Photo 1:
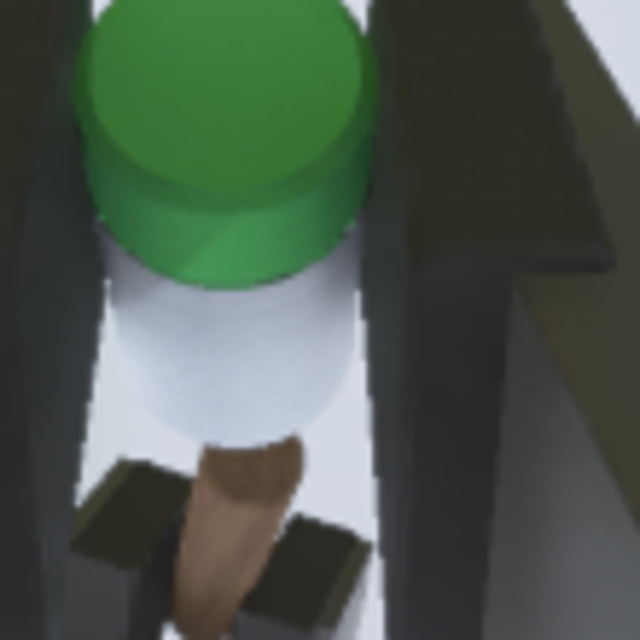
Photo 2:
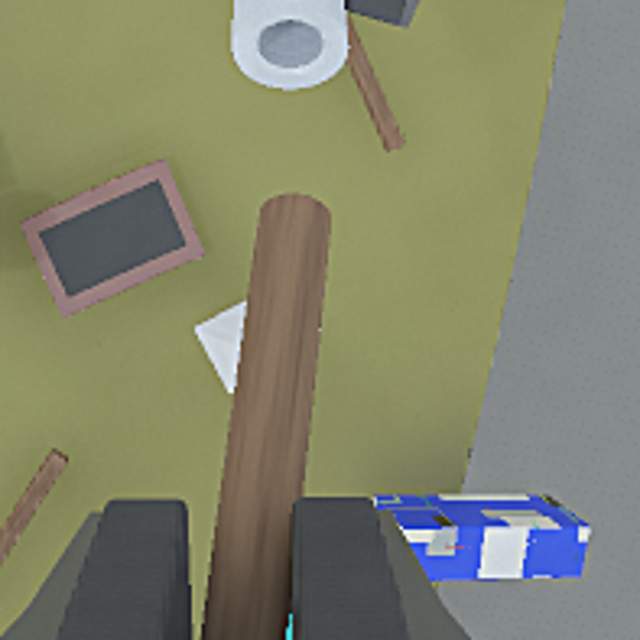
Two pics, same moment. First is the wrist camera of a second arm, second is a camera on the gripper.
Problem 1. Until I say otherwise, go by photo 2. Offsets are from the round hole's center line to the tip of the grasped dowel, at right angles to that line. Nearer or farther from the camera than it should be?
farther
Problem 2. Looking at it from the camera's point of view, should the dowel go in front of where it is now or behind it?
front
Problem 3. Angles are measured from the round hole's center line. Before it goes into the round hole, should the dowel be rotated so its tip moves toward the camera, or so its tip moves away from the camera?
It should be rotated so its tip moves away from the camera.
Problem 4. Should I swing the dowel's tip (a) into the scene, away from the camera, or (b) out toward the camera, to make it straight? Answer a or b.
a
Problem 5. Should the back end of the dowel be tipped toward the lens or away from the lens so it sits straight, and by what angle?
Toward the lens, 3°
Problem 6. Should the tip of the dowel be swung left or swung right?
It should be swung left.
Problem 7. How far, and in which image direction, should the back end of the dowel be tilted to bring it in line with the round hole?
7° to the right
